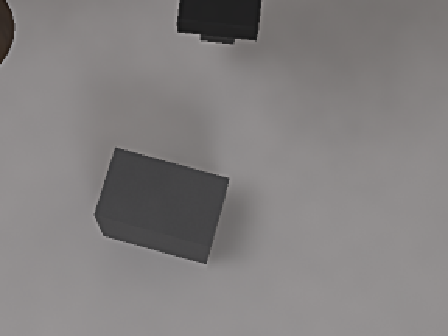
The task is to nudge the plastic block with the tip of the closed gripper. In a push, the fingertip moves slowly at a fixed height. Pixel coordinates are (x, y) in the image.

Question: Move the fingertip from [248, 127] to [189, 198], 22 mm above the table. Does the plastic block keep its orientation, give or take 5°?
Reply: No.
